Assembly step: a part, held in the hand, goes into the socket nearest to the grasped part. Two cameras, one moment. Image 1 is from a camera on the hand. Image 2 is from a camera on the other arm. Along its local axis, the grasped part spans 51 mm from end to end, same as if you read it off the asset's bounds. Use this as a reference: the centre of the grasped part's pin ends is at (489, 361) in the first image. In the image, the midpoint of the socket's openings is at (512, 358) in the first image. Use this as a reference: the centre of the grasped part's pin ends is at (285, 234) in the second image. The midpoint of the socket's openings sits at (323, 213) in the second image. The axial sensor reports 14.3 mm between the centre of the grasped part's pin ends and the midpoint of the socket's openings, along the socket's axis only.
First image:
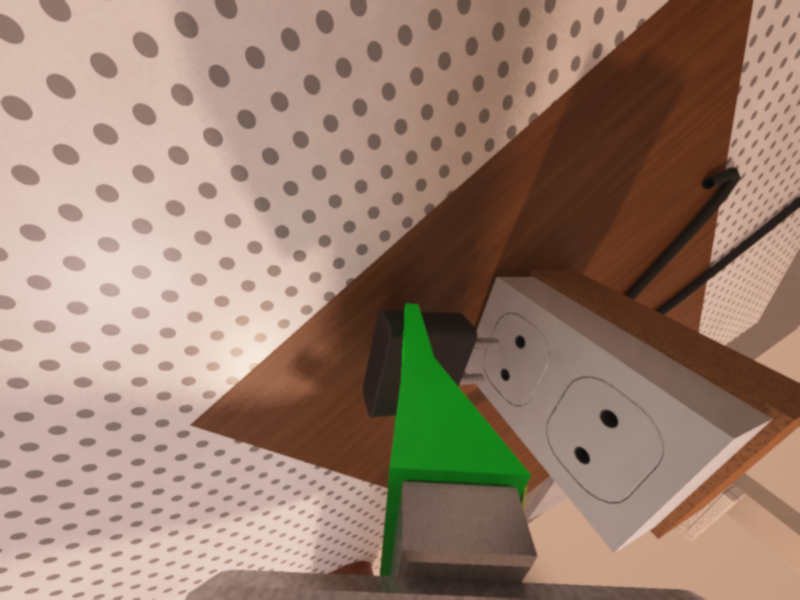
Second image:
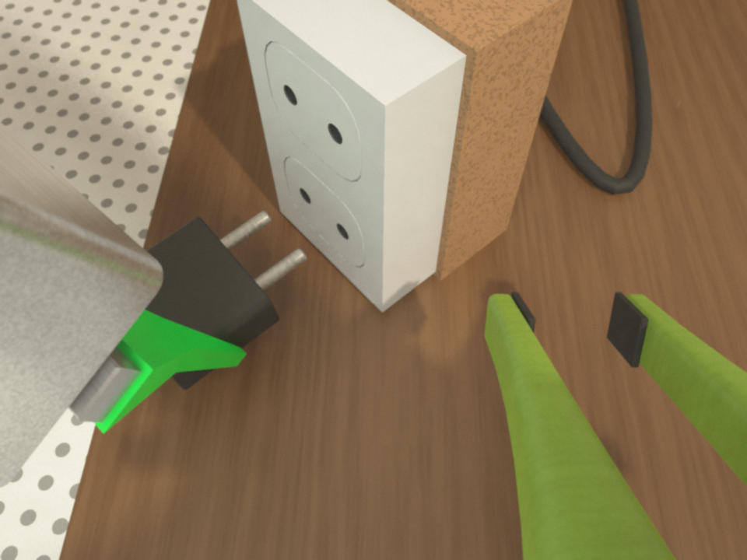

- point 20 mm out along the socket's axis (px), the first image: (477, 364)
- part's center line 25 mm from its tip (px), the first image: (437, 363)
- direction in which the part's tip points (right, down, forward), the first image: [0.93, 0.04, 0.36]
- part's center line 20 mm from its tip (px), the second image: (231, 271)
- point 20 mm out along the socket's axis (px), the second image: (272, 247)
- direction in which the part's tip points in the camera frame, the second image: [0.77, -0.59, 0.25]
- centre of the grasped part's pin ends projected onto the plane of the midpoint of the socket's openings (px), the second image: (321, 210)
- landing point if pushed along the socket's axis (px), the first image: (514, 357)

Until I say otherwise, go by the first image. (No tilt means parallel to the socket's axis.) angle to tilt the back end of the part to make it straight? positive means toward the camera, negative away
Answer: +3°

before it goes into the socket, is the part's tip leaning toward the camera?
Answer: yes

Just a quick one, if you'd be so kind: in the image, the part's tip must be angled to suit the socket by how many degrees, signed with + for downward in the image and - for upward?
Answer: -5°

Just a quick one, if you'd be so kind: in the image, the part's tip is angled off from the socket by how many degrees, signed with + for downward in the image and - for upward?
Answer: +5°

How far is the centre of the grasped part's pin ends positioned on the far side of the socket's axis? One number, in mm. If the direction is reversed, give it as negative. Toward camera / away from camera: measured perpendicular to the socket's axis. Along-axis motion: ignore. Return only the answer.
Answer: -1.2

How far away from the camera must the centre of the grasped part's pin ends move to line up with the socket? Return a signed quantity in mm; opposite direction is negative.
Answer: +1.2

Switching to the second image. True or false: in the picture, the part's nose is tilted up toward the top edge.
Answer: True

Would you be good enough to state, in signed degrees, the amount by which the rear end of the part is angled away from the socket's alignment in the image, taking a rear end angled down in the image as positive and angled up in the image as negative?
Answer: +2°
